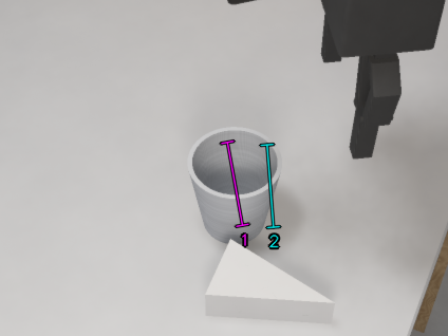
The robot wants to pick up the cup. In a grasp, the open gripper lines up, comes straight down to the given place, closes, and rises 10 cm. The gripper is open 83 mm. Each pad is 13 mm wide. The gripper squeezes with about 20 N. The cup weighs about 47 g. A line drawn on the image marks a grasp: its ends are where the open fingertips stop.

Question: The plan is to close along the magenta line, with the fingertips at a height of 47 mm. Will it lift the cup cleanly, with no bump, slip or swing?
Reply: Yes
